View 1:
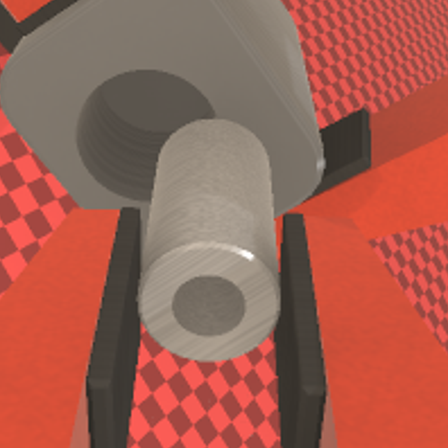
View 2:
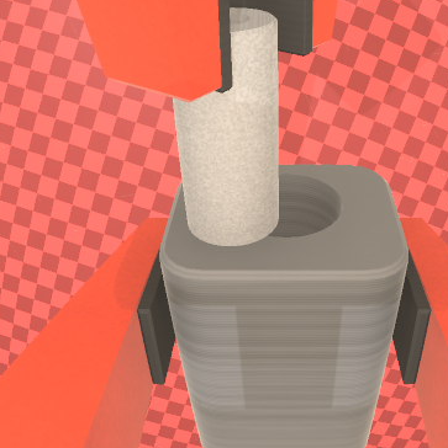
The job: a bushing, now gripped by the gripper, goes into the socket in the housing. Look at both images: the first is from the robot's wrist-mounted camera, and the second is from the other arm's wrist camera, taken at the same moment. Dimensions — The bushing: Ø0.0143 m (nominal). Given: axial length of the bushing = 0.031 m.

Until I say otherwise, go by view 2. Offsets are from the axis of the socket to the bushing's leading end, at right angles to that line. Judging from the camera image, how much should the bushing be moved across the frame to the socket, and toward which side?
8.5 mm toward the right

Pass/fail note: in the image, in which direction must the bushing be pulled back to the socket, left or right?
Right

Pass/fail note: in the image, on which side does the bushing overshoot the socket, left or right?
Left

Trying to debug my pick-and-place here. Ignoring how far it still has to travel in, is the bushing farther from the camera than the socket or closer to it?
Closer

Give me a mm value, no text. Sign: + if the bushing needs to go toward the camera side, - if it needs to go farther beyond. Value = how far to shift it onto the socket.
-3.8

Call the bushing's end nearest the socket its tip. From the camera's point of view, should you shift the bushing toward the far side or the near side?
The far side
